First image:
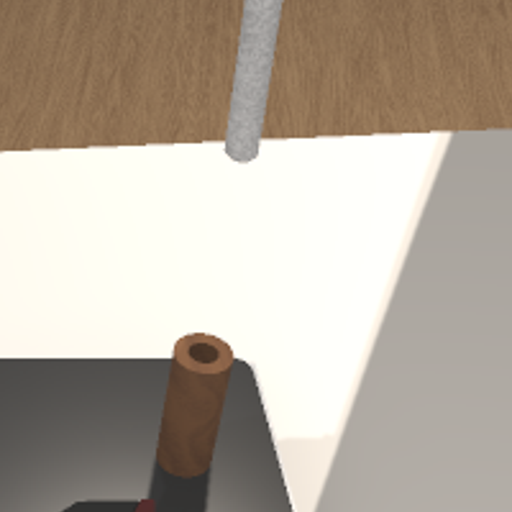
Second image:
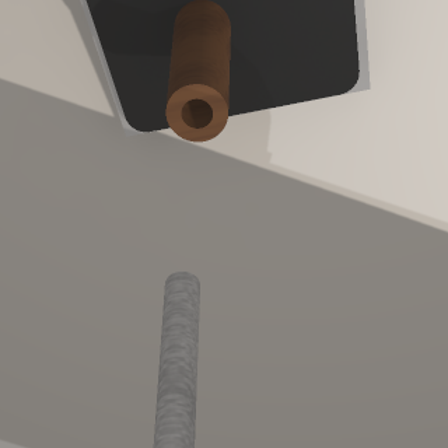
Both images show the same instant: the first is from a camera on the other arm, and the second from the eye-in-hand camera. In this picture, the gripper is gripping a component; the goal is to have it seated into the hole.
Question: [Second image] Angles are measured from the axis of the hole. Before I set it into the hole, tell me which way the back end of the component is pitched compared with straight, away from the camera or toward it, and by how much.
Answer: Toward the camera by 2°
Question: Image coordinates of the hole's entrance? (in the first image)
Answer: (203, 353)
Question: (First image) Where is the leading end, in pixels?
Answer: (240, 155)
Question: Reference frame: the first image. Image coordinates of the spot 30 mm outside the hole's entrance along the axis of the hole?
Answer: (225, 241)
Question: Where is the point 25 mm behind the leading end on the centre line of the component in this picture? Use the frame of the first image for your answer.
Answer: (259, 31)
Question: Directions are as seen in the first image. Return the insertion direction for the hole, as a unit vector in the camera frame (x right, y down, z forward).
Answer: [-0.22, 0.72, 0.65]
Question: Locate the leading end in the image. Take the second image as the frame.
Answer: (182, 282)
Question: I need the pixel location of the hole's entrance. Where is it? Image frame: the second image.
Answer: (197, 114)
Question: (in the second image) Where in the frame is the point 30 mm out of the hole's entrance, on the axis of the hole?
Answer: (191, 207)
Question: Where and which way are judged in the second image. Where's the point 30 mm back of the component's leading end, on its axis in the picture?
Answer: (176, 410)
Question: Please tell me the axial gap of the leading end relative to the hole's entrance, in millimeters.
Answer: 50.5 mm
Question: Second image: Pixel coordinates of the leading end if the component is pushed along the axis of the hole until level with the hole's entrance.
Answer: (193, 113)
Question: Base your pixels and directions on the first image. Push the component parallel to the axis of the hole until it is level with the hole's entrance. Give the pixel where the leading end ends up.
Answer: (202, 354)
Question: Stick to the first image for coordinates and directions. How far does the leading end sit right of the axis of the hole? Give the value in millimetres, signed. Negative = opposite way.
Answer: -0.2
